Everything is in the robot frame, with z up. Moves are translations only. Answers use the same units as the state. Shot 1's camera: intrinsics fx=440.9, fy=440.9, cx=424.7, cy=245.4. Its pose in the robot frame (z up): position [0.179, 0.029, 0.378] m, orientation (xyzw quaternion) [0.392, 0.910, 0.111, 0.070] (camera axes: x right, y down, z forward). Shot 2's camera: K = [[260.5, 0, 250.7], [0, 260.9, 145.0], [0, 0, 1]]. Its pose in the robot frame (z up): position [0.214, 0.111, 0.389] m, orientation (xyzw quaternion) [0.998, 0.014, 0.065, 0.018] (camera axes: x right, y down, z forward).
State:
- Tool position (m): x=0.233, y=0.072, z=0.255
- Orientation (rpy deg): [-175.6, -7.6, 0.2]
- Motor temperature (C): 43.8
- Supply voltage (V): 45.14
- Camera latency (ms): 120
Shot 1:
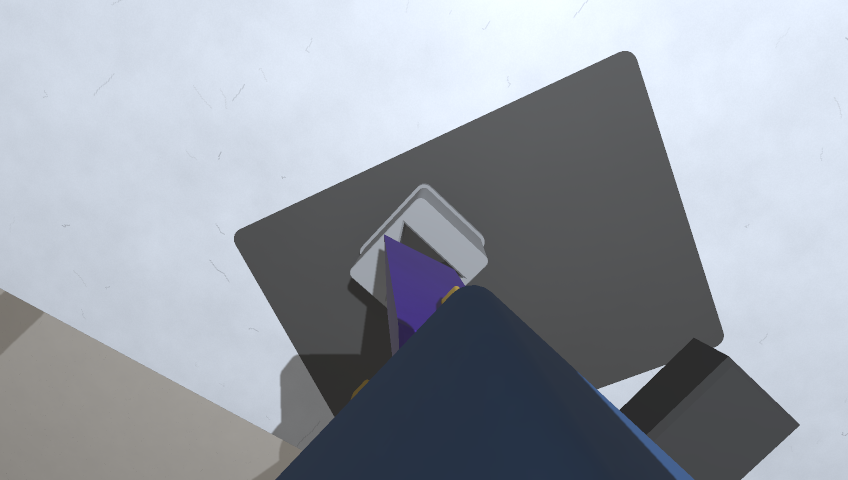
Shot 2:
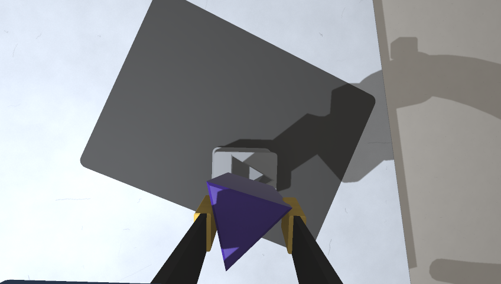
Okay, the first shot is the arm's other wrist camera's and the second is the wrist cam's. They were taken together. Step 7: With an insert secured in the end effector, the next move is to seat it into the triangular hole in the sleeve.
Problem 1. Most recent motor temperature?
43.8 C
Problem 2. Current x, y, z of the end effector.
x=0.233, y=0.072, z=0.255
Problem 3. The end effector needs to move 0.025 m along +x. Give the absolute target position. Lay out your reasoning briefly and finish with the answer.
Now at x=0.233, y=0.072, z=0.255
Move by x=0.025, y=0.000, z=0.000
x: 0.233 + 0.025 = 0.258
y: 0.072 + 0.000 = 0.072
z: 0.255 + 0.000 = 0.255
Final answer: x=0.258, y=0.072, z=0.255
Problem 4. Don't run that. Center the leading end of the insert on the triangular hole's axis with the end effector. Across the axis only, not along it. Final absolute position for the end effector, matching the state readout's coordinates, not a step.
x=0.235, y=0.078, z=0.255
